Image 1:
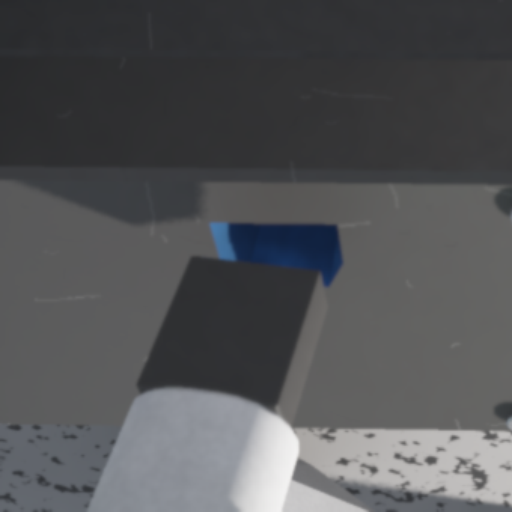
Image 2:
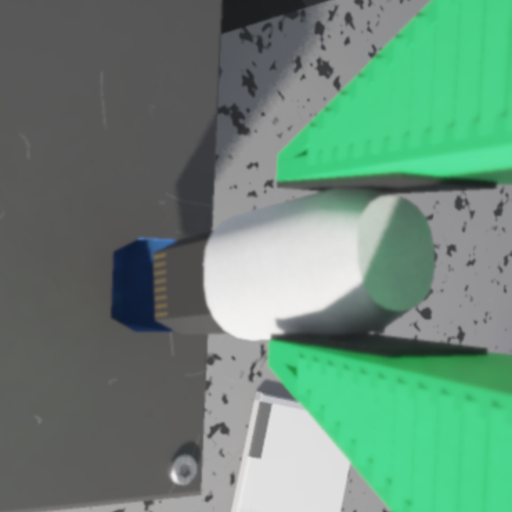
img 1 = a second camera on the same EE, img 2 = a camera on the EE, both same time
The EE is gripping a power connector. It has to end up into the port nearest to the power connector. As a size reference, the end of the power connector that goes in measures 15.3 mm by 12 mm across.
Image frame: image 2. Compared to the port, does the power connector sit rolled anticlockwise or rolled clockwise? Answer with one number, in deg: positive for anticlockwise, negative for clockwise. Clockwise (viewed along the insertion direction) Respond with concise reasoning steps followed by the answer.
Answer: Across its tip, its midline runs from x=184, y=239 to x=187, y=334
Matched to the port, that would run from x=184, y=239 to x=187, y=334
So it's rolled about 0°
Answer: 0
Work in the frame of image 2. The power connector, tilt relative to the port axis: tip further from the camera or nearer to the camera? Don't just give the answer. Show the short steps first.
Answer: Tip at x=186, y=286
30 mm back along its center line: x=304, y=267
If it were straight, that would be at x=315, y=298
The difference has a component of 11.9 px nearer to the camera
At about 5.76 px/mm, that's 11.9 / 5.76 = 2.1 mm
Its back end leans asin(2.1 / 30) = 4° that way, so its tip points further from the camera
Answer: further
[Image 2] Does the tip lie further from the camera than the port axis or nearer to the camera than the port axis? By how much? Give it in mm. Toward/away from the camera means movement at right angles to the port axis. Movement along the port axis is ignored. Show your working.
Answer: Image 2: tip at x=186, y=286, port at x=143, y=285
Image 1: tip at x=264, y=291, port at x=280, y=256
Let g be the gap along the axis, d the offset away from image 2's camera, and s the offset downward in image 2
s ≈ -0.4 mm
In image 2 it looks 6.8 mm out along the axis: 0.53 g + 0.85 d = 6.8
In image 1 it looks 4.5 mm out along the axis: 0.78 g - 0.61 d - 0.13 s = 4.5
Solving: g = 8.0 mm, d = 3.0 mm
Answer: further, 3.0 mm
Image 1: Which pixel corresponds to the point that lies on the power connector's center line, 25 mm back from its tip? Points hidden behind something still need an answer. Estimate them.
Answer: x=193, y=492
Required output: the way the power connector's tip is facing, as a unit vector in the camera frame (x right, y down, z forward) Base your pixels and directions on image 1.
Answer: [0.15, -0.73, 0.67]
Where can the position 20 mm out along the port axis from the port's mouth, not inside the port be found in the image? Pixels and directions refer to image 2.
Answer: x=215, y=291
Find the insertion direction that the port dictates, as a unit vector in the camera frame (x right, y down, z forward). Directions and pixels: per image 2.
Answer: [-0.46, -0.05, 0.88]
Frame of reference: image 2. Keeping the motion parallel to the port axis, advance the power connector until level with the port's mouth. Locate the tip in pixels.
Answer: x=158, y=284
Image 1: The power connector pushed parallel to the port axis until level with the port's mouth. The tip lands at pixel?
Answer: x=275, y=240
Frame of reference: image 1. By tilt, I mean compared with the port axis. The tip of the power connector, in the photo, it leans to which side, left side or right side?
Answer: right
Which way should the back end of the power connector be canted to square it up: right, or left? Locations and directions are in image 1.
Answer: It should be canted right.
